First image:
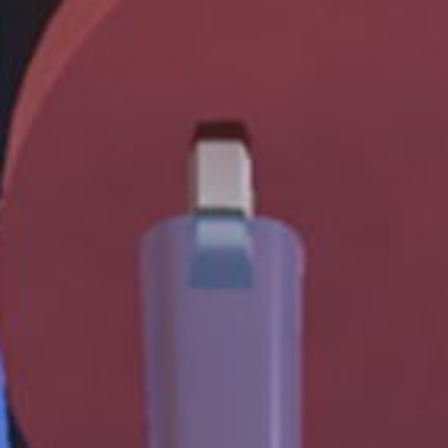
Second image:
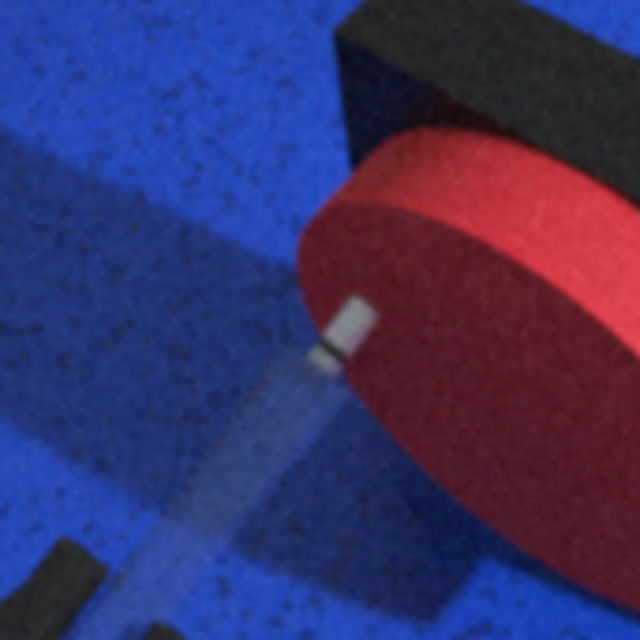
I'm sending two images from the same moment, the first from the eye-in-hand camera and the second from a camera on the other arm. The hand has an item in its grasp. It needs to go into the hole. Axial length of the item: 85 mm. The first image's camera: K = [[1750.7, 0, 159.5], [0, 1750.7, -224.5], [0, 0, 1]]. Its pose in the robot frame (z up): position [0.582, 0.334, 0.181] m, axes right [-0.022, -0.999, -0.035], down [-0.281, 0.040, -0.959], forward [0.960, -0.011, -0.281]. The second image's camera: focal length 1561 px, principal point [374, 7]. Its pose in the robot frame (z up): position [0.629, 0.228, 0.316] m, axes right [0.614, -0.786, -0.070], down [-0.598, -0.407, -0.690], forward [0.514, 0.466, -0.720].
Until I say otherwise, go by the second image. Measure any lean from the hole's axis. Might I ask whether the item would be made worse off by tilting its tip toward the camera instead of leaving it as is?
Yes
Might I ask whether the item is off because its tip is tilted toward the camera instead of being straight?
Yes
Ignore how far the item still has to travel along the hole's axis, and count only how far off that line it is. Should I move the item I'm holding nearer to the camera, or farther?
I should move it farther.
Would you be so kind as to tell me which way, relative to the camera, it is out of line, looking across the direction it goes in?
Toward the camera
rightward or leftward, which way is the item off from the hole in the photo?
leftward
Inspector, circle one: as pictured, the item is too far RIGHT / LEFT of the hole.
Left
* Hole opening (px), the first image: [220, 134]
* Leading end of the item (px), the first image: [219, 150]
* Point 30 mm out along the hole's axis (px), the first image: [237, 308]
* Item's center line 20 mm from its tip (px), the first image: [222, 322]
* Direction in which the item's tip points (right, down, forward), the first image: [0.02, -0.55, 0.84]
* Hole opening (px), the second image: [393, 282]
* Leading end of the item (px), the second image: [364, 304]
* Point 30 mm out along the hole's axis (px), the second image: [275, 414]
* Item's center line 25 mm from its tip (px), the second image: [268, 431]
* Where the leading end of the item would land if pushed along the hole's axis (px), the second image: [391, 274]
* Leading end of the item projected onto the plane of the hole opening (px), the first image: [216, 115]
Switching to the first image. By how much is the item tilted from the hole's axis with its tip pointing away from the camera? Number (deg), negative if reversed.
-17
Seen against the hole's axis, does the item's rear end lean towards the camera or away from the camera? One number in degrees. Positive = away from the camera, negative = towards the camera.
17
